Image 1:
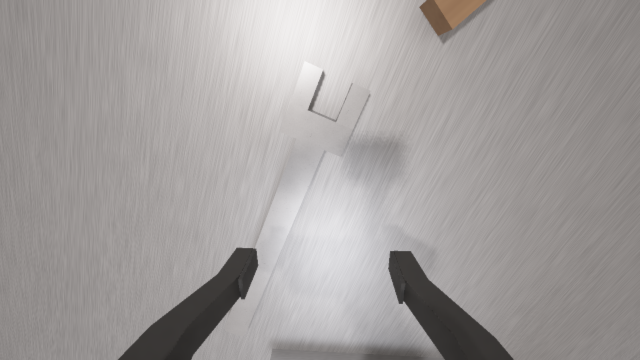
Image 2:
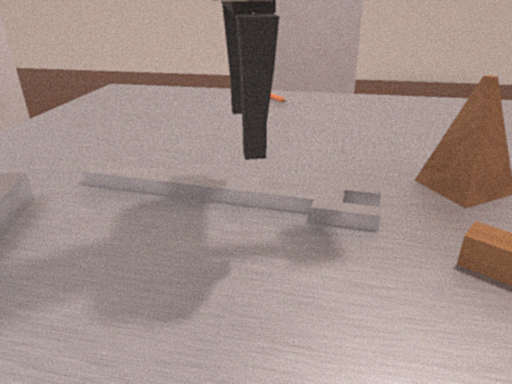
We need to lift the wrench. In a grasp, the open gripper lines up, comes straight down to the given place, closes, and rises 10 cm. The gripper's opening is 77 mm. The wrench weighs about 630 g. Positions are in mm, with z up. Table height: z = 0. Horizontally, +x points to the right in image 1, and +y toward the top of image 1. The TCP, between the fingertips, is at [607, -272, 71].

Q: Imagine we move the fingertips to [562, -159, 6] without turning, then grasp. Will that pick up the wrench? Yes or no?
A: No

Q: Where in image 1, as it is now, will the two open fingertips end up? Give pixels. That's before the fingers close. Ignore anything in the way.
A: [204, 57] and [316, 56]

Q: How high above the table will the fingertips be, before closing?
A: 6 mm

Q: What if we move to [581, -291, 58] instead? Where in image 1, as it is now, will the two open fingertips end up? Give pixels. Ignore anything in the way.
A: [225, 267] and [341, 269]

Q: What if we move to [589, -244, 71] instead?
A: [220, 214] and [358, 216]
